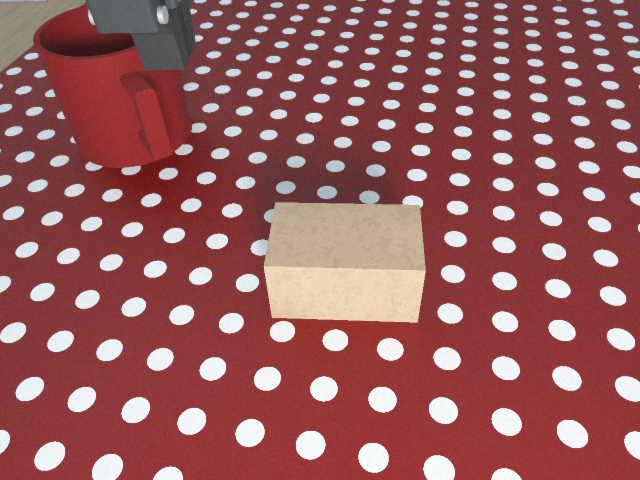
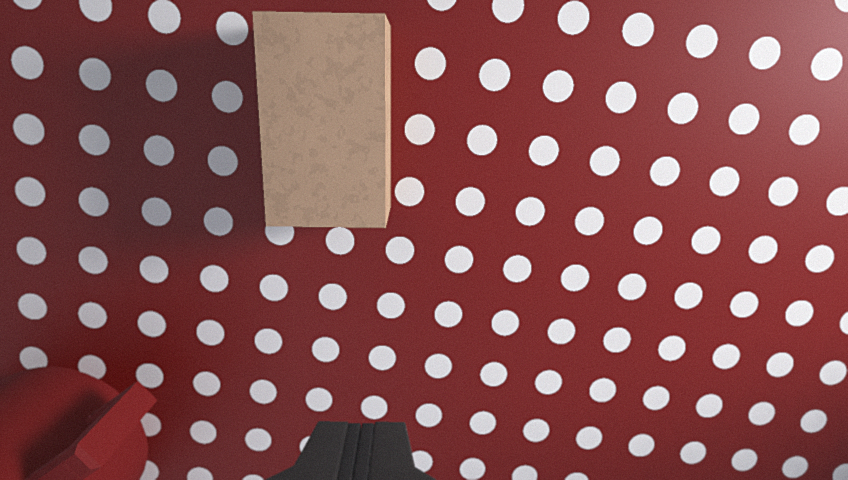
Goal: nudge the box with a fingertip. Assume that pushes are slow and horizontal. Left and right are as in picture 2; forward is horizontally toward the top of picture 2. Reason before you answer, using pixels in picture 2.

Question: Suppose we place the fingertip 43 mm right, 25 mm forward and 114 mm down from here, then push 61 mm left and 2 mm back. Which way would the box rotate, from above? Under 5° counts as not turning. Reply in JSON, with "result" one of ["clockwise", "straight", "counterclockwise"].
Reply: Center of mass: (331, 121)
Path: (501, 205) to (342, 210)
Looking along the push, its line passes 33 mm left of the center of mass.
Pushing on the left turns it clockwise.
Answer: {"result": "clockwise"}
